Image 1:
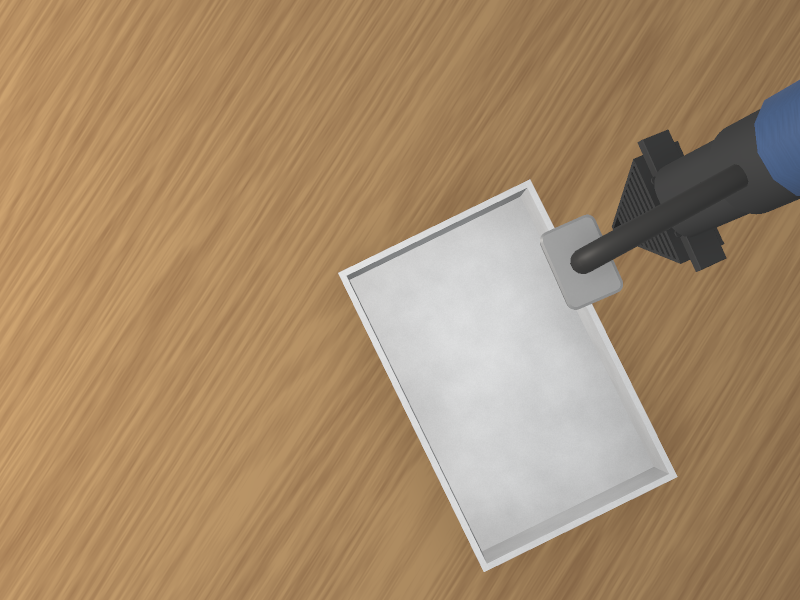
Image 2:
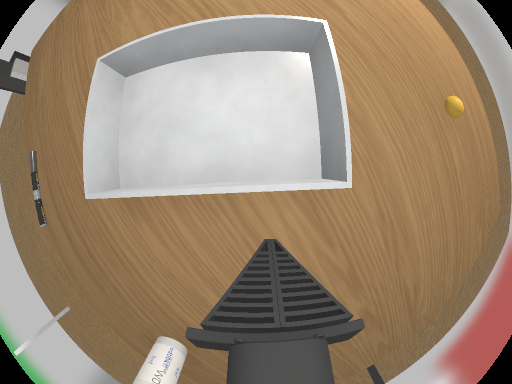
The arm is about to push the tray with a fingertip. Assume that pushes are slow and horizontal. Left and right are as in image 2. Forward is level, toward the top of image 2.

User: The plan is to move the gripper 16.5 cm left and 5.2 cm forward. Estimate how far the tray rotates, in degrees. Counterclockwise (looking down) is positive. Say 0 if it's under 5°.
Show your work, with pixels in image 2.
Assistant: The push goes from (270, 244) to (92, 177).
In image 2, it goes mostly left.
The center of mass is at (200, 107). Projected to the push's height, it's at (194, 100).
The push's line passes below the center of mass.
Pushing left, below the center of mass, turns it clockwise.
Answer: -8

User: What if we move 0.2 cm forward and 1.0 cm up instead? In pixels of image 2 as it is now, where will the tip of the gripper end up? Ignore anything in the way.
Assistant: (271, 247)

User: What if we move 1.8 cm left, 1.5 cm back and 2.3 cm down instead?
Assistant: (247, 249)

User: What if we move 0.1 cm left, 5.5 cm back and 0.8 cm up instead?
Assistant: (267, 306)

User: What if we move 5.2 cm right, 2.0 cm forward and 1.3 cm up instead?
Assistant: (346, 220)

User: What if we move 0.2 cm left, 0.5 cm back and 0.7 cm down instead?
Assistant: (266, 246)

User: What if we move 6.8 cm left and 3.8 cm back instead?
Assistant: (187, 281)
